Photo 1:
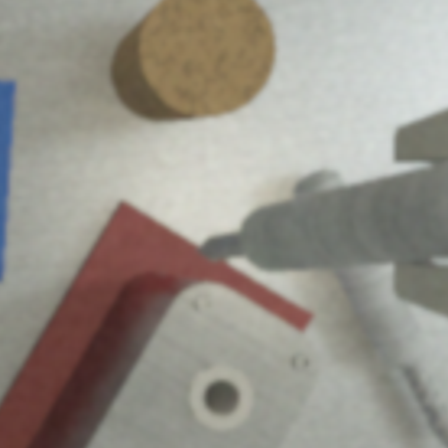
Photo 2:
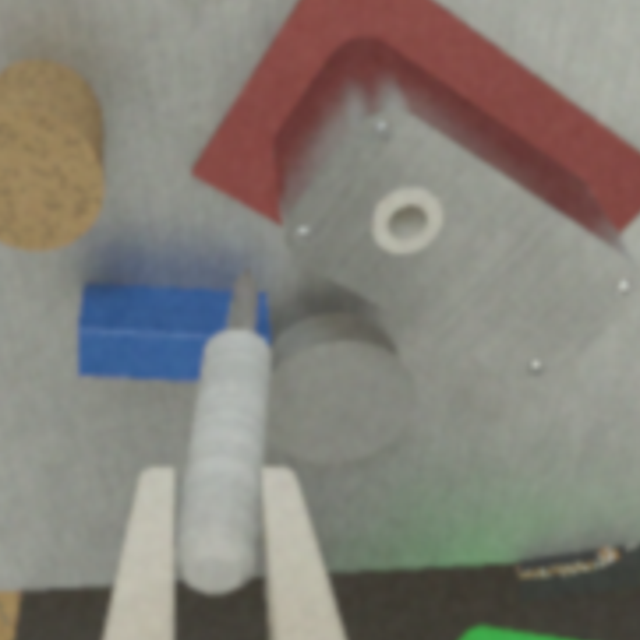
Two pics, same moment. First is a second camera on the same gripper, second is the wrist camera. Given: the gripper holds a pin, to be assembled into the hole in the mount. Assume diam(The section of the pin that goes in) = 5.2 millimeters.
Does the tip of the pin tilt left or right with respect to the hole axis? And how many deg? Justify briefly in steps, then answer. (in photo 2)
Tip at x=248, y=268
50 mm back along its center line: x=229, y=424
If it were straight, that would be at x=262, y=431
The difference has a component of 29.7 px left
At about 6.01 px/mm, that's 29.7 / 6.01 = 4.9 mm
Its rear end leans asin(4.9 / 50) = 6° that way, so its tip points right
=> 6 degrees right

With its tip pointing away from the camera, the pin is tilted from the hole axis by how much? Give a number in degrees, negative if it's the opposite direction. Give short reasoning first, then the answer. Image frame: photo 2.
If it were straight, the pin would be seen about 32° from end-on
It's seen about 30° from end-on
Its rear end leans 32 - 30 = 2° toward the camera, so its tip points away from the camera
=> 2

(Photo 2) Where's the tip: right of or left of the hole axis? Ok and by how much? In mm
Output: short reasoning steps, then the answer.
Tip at x=248, y=268, hole at x=407, y=222
Gap along the axis ≈ 5.3 mm
Pushed straight in, it lands at x=247, y=254
Its miss has a component of 163.6 px left
Scale that way ≈ 5.01 px/mm
Offset = 163.6 / 5.01 = 32.7 mm
=> 32.7 mm left
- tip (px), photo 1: x=198, y=250
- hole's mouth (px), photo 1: x=221, y=397
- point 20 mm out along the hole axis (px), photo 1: x=265, y=420
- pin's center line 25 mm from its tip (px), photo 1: x=255, y=241
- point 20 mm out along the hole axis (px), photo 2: x=425, y=277
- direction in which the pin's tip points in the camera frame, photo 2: [0.11, -0.71, 0.70]
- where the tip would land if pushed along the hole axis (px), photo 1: x=188, y=249

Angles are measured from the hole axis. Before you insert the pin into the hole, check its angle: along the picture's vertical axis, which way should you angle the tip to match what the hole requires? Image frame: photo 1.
Up
